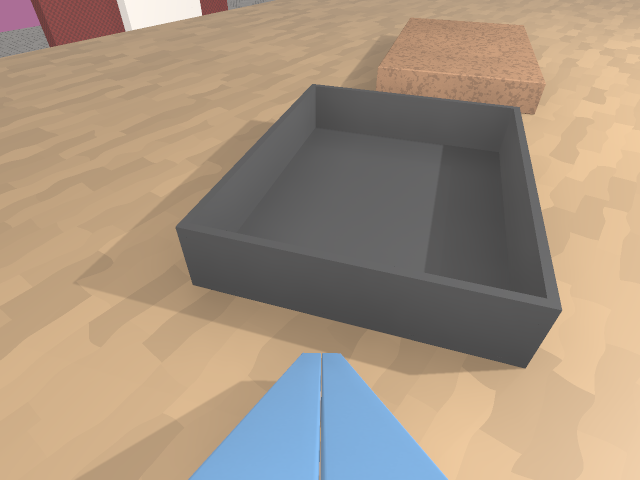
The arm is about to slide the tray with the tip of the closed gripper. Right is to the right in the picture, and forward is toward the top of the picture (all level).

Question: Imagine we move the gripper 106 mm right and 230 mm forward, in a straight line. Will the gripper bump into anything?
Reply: Yes

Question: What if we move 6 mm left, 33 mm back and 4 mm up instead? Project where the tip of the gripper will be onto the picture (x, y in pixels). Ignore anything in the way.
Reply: (299, 478)
